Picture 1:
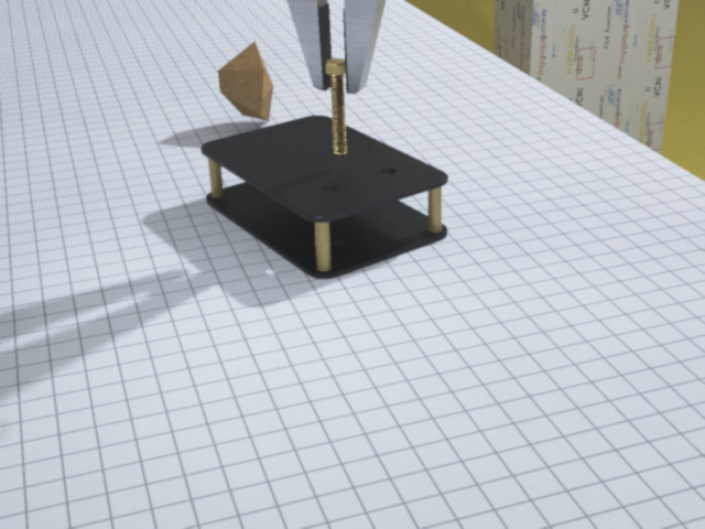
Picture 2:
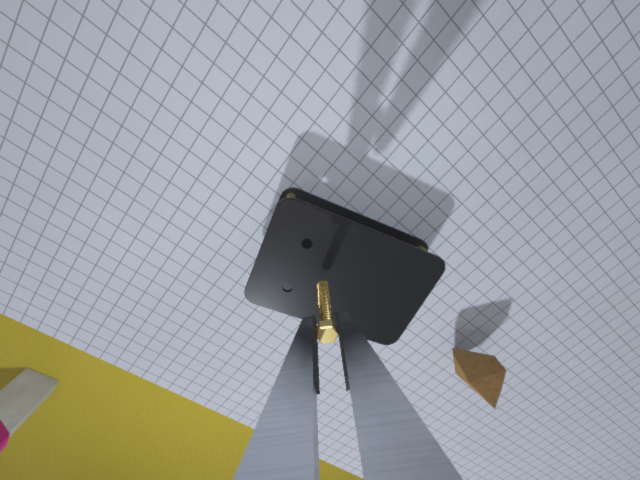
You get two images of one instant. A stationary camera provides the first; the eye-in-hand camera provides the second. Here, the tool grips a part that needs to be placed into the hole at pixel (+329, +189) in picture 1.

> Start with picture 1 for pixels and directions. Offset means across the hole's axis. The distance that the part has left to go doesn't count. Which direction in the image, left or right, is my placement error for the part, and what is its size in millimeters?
Right, 4.6 mm
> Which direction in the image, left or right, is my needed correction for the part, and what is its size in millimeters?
Left, 4.6 mm
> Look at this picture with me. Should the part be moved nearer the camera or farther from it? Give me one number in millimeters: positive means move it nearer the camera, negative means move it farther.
+19.6 mm
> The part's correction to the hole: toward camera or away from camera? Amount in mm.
Toward camera, 19.6 mm.
